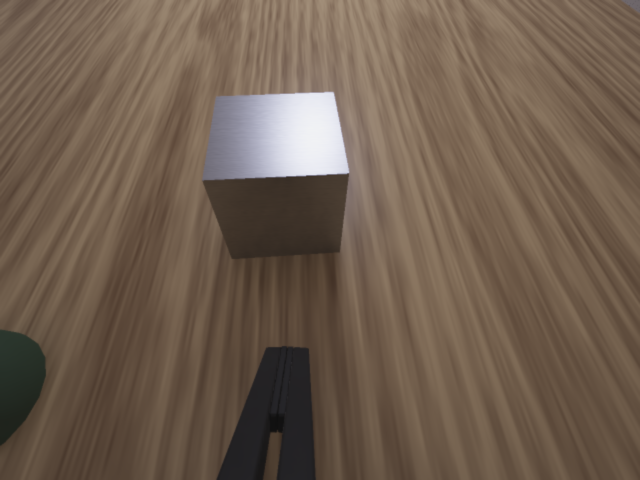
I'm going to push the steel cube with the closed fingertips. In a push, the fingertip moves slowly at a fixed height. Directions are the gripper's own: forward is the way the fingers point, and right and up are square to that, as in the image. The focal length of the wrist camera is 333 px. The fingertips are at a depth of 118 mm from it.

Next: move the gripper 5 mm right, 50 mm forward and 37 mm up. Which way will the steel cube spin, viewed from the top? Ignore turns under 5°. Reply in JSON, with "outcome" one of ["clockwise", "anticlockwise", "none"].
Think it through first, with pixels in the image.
The push goes from (287, 353) to (308, 217).
In the image, it goes mostly up.
The center of mass is at (281, 178). Projected to the push's height, it's at (283, 196).
The push's line passes right of the center of mass.
Pushing up, right of the center of mass, turns it counterclockwise.
Answer: {"outcome": "anticlockwise"}

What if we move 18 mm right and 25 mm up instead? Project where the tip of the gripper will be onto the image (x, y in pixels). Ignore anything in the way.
(342, 290)
